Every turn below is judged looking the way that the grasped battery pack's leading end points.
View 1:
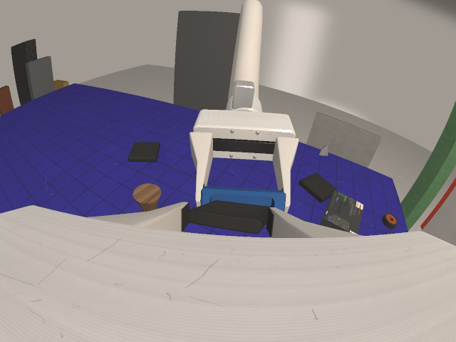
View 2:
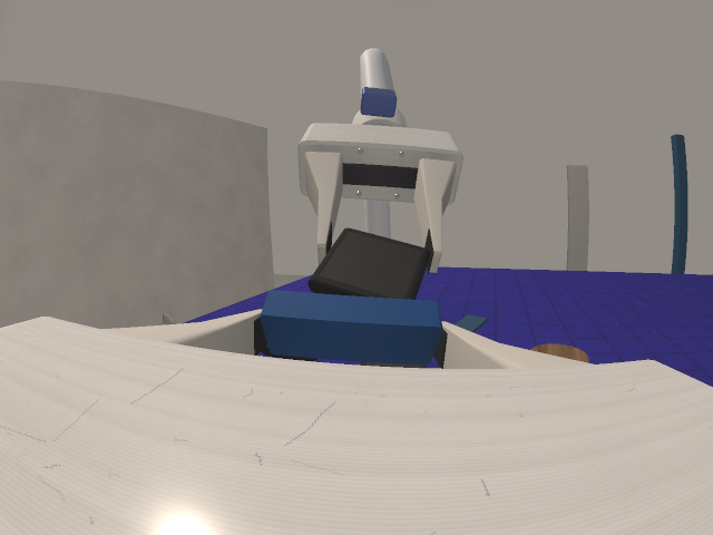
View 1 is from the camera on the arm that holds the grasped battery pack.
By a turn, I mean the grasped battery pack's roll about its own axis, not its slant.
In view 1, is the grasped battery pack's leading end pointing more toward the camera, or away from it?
Away
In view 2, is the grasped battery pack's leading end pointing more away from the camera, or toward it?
Toward
